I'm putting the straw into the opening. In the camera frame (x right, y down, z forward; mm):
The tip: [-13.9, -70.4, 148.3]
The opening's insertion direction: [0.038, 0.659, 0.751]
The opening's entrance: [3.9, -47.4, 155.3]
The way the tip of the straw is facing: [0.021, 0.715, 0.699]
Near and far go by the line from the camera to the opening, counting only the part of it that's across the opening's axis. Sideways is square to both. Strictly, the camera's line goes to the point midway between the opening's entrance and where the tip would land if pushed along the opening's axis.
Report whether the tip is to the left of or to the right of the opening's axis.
left

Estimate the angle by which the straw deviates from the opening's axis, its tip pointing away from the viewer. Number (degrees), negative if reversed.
-4

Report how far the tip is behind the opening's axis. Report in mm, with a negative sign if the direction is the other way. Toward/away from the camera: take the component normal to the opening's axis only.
13.6

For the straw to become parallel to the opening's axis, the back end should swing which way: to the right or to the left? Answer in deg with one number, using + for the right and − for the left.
-1
